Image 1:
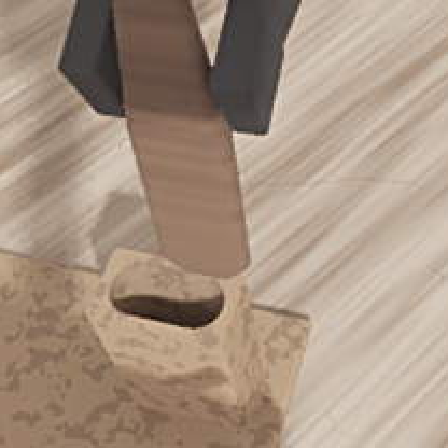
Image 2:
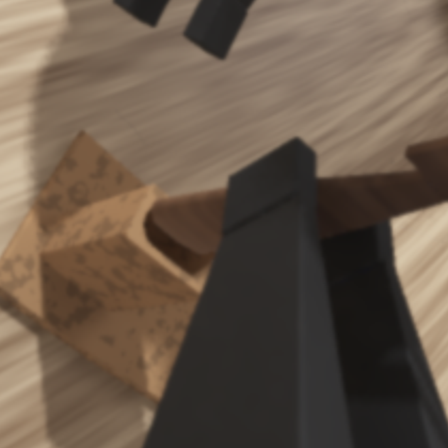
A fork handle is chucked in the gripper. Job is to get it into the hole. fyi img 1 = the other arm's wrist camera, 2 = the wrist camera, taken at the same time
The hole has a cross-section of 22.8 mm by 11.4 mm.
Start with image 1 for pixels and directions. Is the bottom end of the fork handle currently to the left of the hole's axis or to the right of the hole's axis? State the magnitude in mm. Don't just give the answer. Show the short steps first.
Leading end at (208, 268), hole at (166, 295)
Gap along the axis ≈ 7.9 mm
Pushed straight in, it lands at (214, 289)
Its miss has a component of 47.5 px right
Scale that way ≈ 5.34 px/mm
Offset = 47.5 / 5.34 = 8.9 mm
Final answer: Right, 8.9 mm

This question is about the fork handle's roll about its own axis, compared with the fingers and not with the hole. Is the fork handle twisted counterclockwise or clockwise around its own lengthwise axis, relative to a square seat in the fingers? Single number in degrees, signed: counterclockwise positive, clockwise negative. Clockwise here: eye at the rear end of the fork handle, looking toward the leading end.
-3

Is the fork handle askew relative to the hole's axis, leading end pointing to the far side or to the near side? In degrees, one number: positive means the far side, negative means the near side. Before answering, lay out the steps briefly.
Leading end at (208, 268)
50 mm back along its center line: (163, 55)
If it were straight, that would be at (159, 81)
The difference has a component of 24.8 px to the far side
At about 5.32 px/mm, that's 24.8 / 5.32 = 4.7 mm
Its rear end leans asin(4.7 / 50) = 5° that way, so its leading end points to the near side
Final answer: -5

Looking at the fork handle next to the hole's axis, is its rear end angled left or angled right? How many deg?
Right, 2 degrees
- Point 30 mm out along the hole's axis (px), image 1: (133, 205)
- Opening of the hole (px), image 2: (181, 242)
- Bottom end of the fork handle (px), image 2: (169, 227)
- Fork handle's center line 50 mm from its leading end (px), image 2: (336, 204)
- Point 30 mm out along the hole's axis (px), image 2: (269, 220)
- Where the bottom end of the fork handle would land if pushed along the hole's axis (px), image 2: (149, 232)

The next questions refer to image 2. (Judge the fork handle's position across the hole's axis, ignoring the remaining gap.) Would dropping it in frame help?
Yes

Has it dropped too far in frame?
No
